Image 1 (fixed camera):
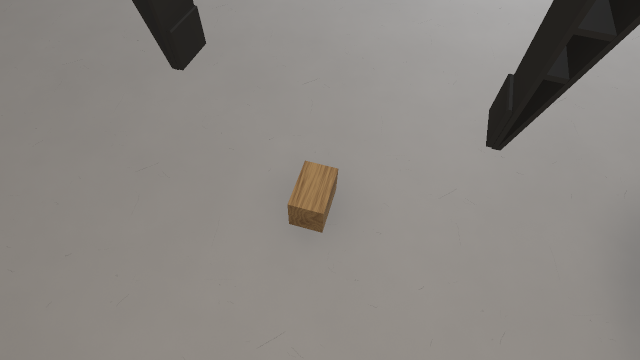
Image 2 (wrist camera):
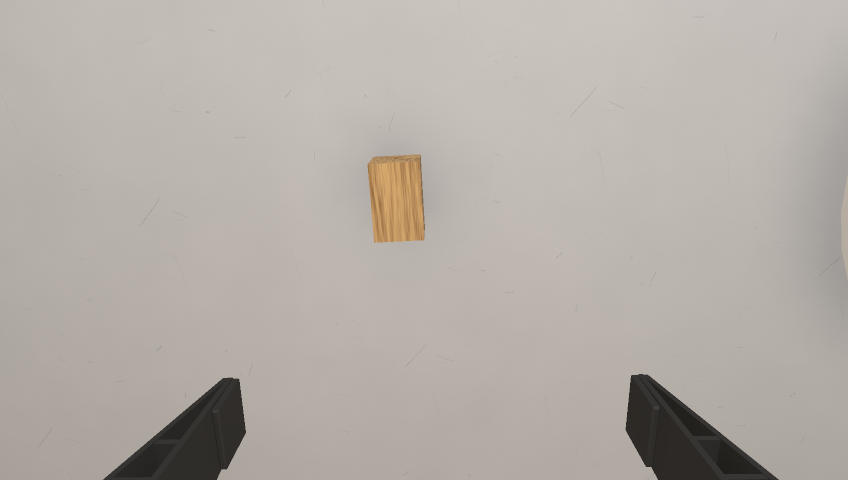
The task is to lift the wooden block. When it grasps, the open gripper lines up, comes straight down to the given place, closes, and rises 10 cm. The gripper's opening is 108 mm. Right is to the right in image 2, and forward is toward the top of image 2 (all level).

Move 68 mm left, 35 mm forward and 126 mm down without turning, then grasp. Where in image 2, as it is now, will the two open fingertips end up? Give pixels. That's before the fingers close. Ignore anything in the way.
[182, 193] and [403, 190]

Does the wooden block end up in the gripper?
No

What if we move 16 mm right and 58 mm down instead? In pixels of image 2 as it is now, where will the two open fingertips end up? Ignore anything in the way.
[334, 319] and [617, 316]

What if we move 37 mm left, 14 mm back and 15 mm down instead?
[147, 416] and [489, 414]

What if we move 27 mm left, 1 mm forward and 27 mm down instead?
[189, 355] and [516, 352]

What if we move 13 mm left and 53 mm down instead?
[255, 324] and [542, 321]

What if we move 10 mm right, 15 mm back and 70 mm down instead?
[327, 339] and [589, 336]

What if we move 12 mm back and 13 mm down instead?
[261, 414] and [608, 411]

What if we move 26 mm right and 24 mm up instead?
[318, 463] and [773, 461]
